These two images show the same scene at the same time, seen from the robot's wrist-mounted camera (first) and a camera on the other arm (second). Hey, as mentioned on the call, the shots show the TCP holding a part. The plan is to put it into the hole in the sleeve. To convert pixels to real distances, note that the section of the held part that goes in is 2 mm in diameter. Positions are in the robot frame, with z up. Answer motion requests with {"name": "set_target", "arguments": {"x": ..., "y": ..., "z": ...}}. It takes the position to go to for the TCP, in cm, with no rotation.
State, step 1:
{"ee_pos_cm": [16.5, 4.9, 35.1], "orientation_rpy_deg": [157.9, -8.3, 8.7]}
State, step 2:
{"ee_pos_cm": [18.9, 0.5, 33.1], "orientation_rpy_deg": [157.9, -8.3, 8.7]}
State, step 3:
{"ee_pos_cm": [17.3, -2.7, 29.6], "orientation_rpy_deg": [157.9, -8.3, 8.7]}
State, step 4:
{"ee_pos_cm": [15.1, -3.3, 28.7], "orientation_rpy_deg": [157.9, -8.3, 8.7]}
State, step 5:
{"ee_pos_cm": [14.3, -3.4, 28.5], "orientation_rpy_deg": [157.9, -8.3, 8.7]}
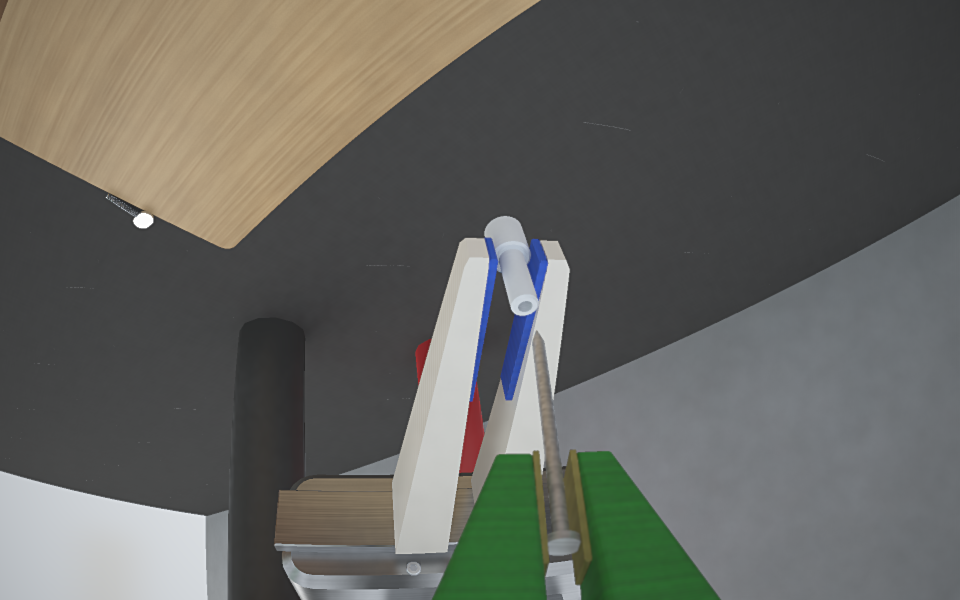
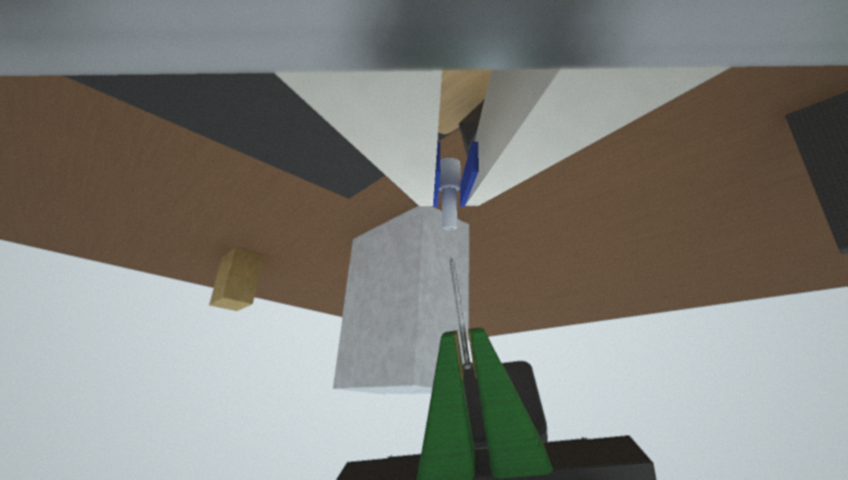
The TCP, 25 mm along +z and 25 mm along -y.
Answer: {"name": "set_target", "arguments": {"x": 14.3, "y": -5.9, "z": 31.0}}

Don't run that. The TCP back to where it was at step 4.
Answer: {"name": "set_target", "arguments": {"x": 15.1, "y": -3.3, "z": 28.7}}
